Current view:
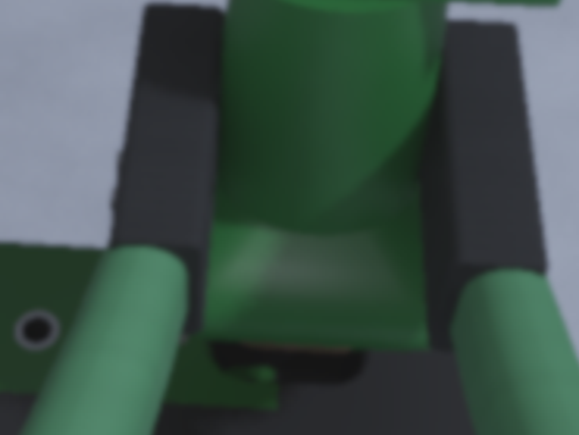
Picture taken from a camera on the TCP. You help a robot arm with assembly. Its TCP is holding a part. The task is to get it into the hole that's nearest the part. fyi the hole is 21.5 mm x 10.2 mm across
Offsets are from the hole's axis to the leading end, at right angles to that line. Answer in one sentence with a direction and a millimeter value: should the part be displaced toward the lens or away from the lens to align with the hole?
It should be displaced 1.9 mm toward the lens.

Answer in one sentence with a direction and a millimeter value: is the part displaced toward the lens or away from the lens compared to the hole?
It is displaced 1.9 mm away from the lens.

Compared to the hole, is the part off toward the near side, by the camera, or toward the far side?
Toward the far side, 1.9 mm.

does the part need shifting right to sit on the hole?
no

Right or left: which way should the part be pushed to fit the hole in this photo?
It should be pushed to the left.
